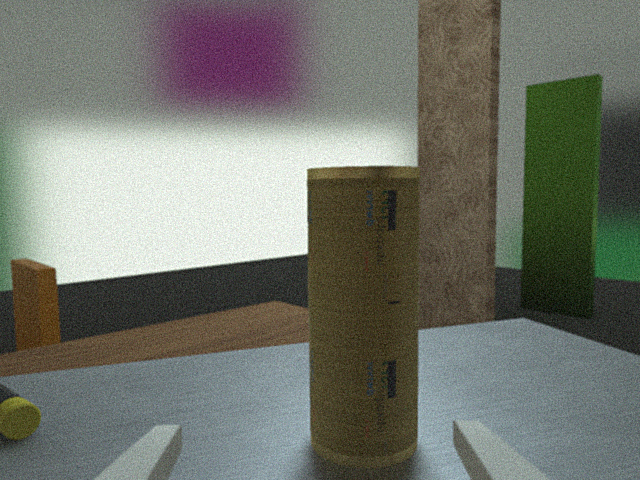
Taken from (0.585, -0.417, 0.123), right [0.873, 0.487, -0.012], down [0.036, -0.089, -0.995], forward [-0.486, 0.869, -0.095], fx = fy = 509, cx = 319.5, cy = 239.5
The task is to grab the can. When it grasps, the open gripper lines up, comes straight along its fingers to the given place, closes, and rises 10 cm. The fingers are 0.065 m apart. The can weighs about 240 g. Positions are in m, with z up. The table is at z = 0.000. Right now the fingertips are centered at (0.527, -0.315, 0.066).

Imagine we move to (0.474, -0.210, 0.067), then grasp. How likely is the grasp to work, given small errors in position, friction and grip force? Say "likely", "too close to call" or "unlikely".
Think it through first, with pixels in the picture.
Open fingertips: (260, 312) and (398, 310)
Their height above the table: 0.067 m
Way in: a finger hits the can at (403, 311).
Answer: unlikely
